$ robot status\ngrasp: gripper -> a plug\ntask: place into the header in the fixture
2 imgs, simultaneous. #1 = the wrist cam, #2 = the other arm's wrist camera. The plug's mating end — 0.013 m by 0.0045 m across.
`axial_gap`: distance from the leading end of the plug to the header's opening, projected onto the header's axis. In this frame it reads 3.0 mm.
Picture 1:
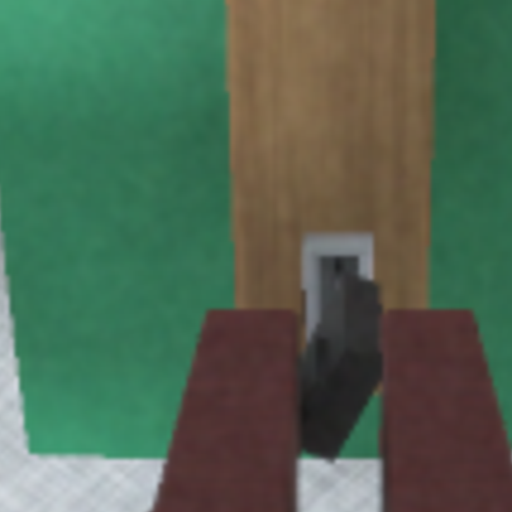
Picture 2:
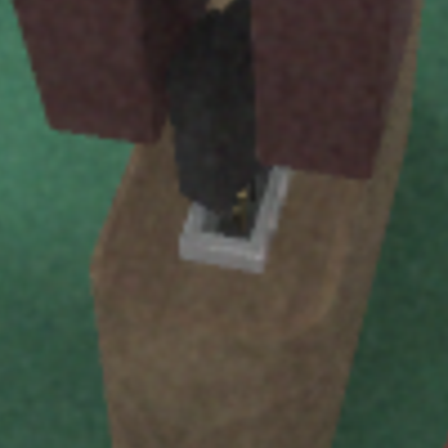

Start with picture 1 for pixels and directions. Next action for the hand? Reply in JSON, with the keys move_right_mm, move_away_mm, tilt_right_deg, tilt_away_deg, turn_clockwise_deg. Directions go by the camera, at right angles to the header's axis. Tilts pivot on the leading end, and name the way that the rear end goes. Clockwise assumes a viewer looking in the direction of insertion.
{"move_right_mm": 0.0, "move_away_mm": 0.0, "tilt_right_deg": 2, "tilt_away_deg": -2, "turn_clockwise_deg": -23}
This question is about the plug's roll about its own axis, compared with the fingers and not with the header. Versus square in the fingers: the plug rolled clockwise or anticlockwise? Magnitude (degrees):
clockwise, 23 degrees
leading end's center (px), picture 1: [339, 319]
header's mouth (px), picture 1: [338, 306]
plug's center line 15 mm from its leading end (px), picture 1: [339, 395]
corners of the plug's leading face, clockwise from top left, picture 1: [344, 269], [380, 282], [335, 367], [300, 354]
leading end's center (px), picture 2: [241, 162]
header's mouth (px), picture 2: [241, 183]
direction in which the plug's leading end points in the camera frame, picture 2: [-0.01, 0.59, 0.80]
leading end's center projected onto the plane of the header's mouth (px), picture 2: [241, 183]
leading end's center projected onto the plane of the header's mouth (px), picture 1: [338, 306]
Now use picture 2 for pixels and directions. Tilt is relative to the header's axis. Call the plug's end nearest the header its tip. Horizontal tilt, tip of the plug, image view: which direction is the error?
Right
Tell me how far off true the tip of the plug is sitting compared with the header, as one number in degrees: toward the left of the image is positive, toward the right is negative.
-2°
